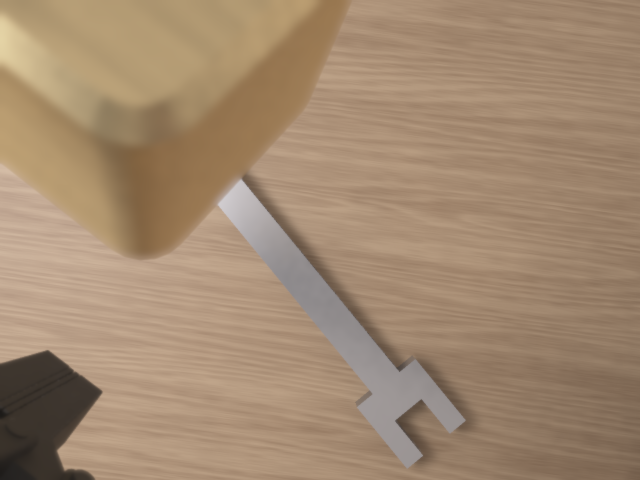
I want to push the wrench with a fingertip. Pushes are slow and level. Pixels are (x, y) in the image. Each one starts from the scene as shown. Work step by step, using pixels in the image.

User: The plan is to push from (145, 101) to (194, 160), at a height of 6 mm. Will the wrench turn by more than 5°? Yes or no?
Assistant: Center of mass: (317, 298)
Looking along the push, its line passes 3 mm right of the center of mass.
That leaves almost no lever to turn it.
Answer: No

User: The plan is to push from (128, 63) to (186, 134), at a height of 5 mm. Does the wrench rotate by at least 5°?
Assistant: Center of mass: (317, 298)
Looking along the push, its line passes 1 mm left of the center of mass.
That leaves almost no lever to turn it.
Answer: No.

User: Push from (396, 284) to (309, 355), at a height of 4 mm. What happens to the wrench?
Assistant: Center of mass: (317, 298)
Looking along the push, its line passes 21 mm left of the center of mass.
Pushing on the left turns it clockwise.
Answer: It slides, and turns clockwise by about 20° (seen from above).
